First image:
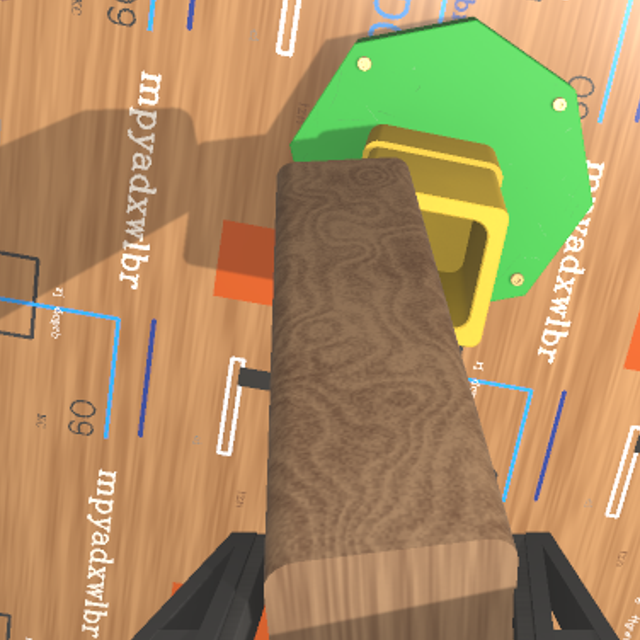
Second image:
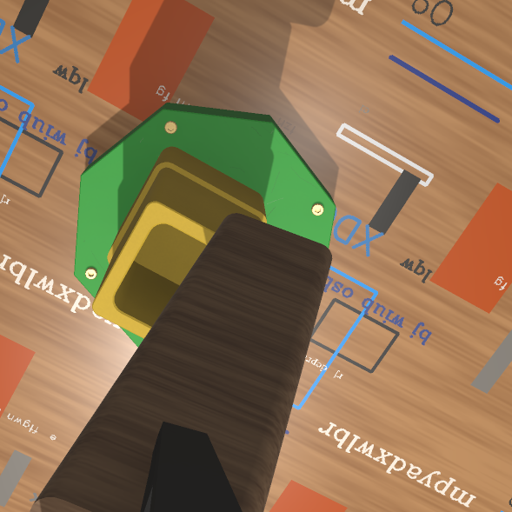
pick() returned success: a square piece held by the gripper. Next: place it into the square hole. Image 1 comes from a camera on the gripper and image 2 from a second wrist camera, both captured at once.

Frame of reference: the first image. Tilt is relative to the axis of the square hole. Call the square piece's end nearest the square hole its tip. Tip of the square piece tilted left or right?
Left
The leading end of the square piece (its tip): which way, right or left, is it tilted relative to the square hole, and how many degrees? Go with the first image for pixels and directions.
Left, 9.4°
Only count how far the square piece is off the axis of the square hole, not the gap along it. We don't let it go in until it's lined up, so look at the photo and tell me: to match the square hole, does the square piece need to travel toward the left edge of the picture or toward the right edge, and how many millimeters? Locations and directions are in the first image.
Toward the right edge, 22.2 mm
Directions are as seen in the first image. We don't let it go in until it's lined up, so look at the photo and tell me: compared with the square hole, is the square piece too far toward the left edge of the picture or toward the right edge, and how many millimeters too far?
Toward the left edge, 22.2 mm
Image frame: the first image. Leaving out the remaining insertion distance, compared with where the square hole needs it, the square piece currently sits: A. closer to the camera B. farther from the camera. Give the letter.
A
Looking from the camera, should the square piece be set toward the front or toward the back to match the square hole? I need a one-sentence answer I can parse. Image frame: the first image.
It should be set toward the back.
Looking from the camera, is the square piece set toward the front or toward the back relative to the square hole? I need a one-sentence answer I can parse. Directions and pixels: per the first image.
It is set toward the front.
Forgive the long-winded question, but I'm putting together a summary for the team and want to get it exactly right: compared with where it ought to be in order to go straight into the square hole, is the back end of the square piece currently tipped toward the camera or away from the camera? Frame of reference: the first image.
Away
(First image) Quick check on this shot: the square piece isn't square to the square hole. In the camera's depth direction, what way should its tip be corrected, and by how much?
Away from the camera, 9.5°
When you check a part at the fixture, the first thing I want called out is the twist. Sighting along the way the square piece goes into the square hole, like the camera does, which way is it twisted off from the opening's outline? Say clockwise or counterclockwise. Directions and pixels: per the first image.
counterclockwise
